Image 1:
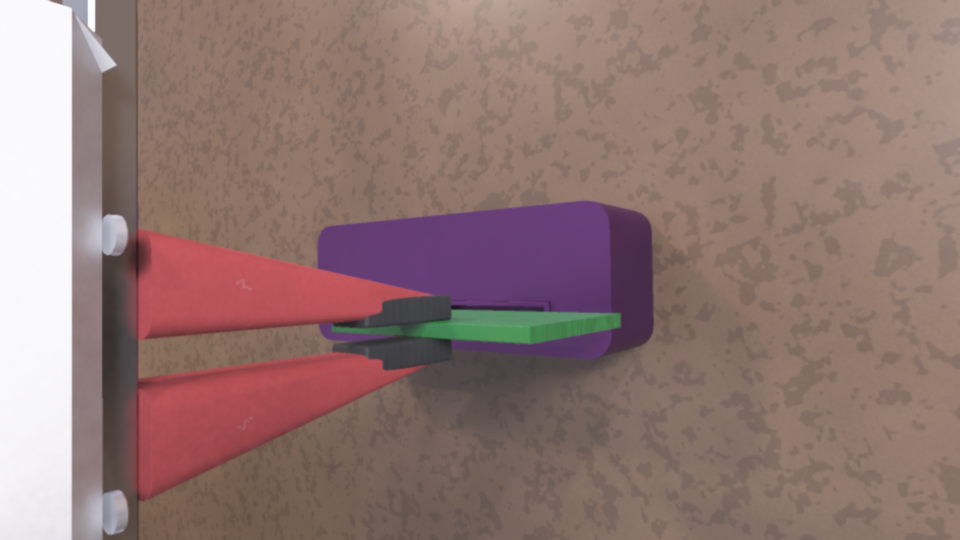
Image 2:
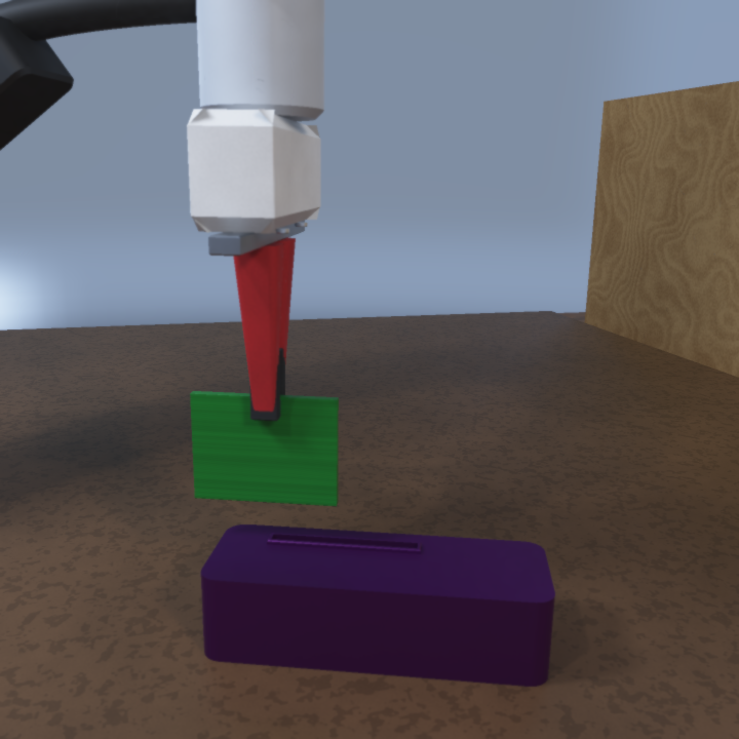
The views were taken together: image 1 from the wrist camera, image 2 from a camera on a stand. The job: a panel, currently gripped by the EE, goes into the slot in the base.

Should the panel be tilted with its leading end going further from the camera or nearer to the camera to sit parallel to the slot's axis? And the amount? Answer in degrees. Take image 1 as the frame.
0°

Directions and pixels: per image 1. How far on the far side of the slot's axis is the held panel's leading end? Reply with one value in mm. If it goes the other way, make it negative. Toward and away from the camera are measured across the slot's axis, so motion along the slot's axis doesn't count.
-31.5

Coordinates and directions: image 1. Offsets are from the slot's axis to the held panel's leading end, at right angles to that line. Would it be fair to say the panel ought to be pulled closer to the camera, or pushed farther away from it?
pushed
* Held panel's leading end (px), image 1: (523, 317)
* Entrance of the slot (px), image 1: (467, 312)
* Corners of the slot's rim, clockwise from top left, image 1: (403, 304), (544, 306), (544, 321), (403, 316)
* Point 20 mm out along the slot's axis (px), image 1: (427, 315)
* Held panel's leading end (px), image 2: (266, 500)
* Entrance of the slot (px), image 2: (344, 541)
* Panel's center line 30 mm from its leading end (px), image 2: (264, 429)
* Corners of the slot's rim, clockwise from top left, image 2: (273, 533), (417, 543), (417, 548), (271, 539)
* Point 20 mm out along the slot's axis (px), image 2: (344, 494)
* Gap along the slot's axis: 15.5 mm
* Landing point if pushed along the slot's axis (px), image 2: (266, 536)
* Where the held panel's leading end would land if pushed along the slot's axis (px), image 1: (551, 314)
